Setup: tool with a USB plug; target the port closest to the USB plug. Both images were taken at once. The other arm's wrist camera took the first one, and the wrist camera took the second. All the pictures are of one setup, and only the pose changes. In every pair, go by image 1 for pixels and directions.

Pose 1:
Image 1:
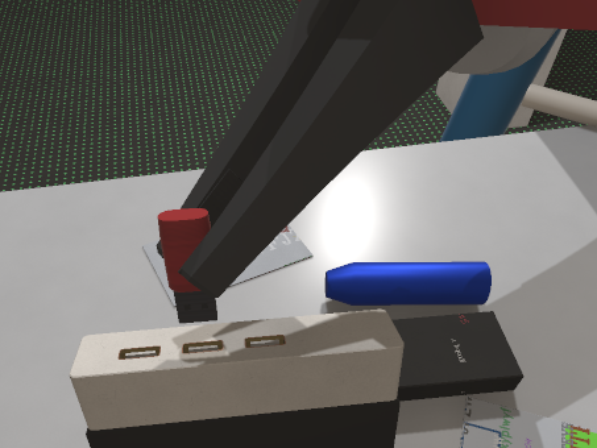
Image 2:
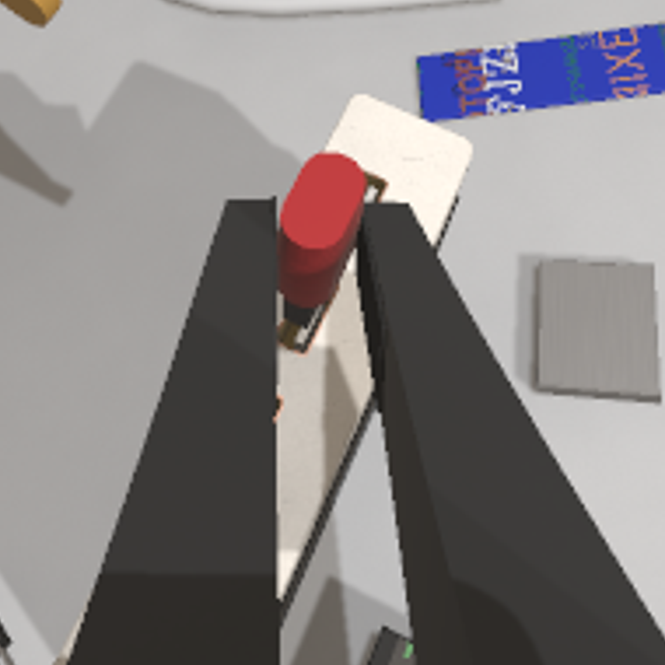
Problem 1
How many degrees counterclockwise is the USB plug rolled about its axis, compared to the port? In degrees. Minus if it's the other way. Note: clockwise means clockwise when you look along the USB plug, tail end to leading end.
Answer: 0

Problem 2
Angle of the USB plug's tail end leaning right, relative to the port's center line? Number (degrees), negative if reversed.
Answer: 0

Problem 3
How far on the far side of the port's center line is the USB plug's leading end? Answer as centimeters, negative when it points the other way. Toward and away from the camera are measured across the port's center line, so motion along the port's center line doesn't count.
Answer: 0.01
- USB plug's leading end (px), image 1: [198, 318]
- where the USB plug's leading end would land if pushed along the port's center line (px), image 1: [202, 346]

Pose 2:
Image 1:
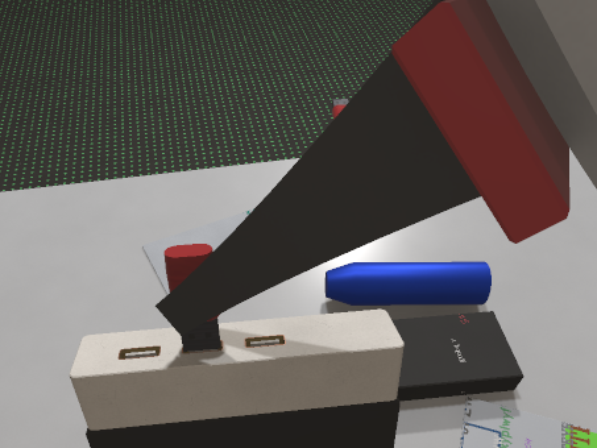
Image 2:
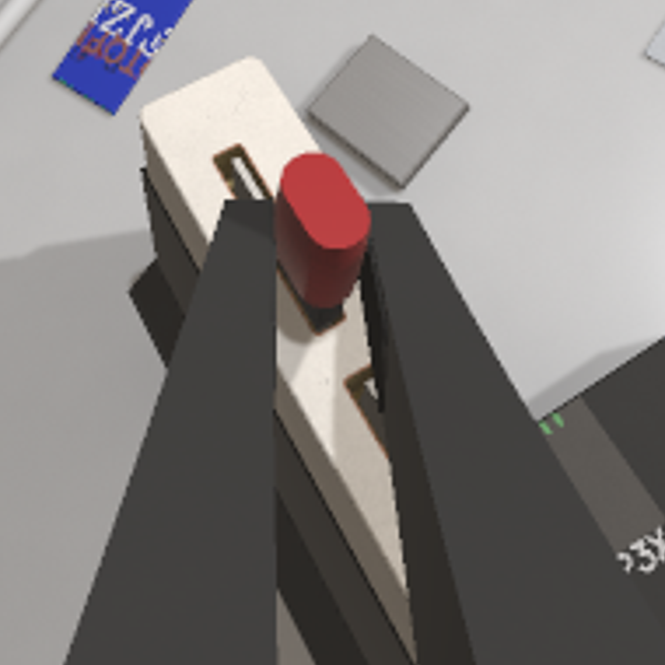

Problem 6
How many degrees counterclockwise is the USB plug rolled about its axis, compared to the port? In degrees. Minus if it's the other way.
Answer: 0

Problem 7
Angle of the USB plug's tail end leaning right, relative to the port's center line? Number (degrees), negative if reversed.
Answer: 0

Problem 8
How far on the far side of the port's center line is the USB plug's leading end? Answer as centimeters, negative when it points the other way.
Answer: -0.01
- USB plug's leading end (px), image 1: [202, 346]
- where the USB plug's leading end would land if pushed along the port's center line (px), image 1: [202, 347]
